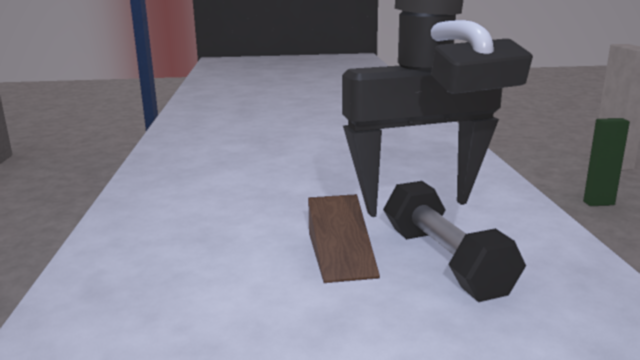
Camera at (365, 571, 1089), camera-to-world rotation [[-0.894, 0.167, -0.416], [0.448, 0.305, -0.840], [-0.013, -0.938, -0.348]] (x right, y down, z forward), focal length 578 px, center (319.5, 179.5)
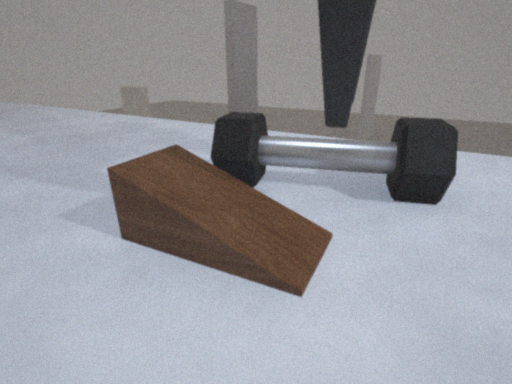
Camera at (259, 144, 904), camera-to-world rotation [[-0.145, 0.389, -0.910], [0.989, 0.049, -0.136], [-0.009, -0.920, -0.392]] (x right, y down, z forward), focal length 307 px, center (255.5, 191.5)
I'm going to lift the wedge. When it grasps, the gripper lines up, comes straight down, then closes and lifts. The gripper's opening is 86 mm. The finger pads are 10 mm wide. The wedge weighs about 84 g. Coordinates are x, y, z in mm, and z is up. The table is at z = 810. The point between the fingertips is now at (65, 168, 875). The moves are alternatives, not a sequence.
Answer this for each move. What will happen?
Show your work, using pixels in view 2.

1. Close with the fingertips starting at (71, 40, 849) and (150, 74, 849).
Open fingertips: (145, 150) and (131, 202)
Their height above the table: 39 mm
Way in: clear.
The fingers overlap it by 4 mm from their tips.
They meet a corner or a slope.
That's too steep for friction to hold.
Answer: It slips out of the fingers as they lift.

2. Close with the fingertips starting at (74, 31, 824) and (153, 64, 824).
Open fingertips: (136, 185) and (117, 254)
Their height above the table: 14 mm
Way in: clear.
The fingers overlap it by 29 mm from their tips.
They meet a corner or a slope.
That's too steep for friction to hold.
Answer: It slips out as the fingers close.
